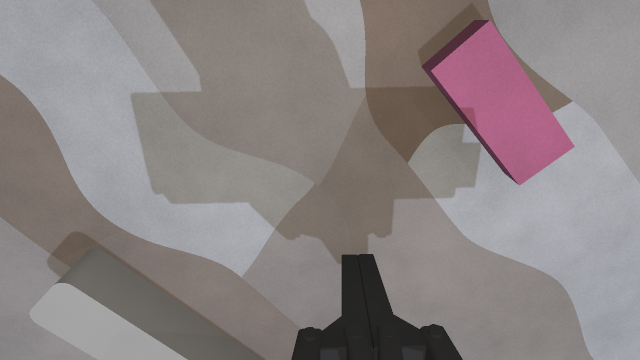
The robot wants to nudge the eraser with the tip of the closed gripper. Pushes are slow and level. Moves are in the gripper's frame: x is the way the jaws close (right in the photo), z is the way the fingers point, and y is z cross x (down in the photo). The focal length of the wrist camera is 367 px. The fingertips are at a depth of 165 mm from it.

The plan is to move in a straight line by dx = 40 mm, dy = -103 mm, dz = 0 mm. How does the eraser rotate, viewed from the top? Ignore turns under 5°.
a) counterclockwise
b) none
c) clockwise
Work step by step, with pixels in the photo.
The push goes from [357, 267] to [481, 12].
In the photo, it goes mostly up.
The center of mass is at [497, 106].
The push's line passes left of the center of mass.
Pushing up, left of the center of mass, turns it clockwise.
Answer: c
